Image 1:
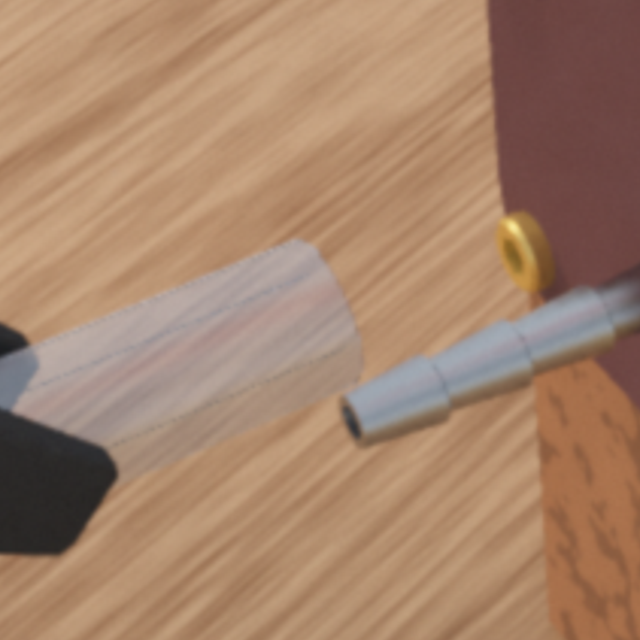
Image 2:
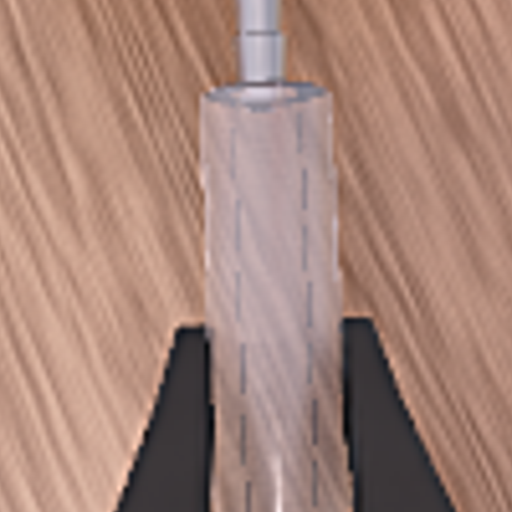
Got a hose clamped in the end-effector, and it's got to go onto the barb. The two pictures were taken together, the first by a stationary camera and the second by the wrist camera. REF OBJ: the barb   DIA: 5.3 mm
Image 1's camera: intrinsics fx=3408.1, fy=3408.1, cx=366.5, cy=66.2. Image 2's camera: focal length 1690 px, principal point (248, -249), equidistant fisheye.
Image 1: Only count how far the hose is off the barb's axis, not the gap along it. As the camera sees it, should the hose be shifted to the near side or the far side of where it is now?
the far side
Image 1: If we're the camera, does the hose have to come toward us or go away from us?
away from us
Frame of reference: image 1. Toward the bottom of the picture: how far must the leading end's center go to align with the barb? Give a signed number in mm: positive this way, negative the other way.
7.8
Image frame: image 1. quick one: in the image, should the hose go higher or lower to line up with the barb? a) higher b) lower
b
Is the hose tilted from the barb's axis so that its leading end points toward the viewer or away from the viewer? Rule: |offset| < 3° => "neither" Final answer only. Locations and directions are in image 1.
neither
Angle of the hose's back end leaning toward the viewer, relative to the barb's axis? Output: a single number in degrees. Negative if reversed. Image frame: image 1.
0
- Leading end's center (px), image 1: (327, 311)
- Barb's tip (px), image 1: (351, 422)
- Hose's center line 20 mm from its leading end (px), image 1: (64, 420)
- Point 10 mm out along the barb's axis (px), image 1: (226, 476)
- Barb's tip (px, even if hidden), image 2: (262, 109)
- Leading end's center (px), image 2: (265, 93)
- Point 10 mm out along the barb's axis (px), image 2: (266, 218)
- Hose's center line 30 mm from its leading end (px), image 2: (279, 452)
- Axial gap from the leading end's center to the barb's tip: 1.1 mm
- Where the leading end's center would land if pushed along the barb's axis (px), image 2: (265, 81)
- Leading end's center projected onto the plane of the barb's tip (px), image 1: (341, 305)
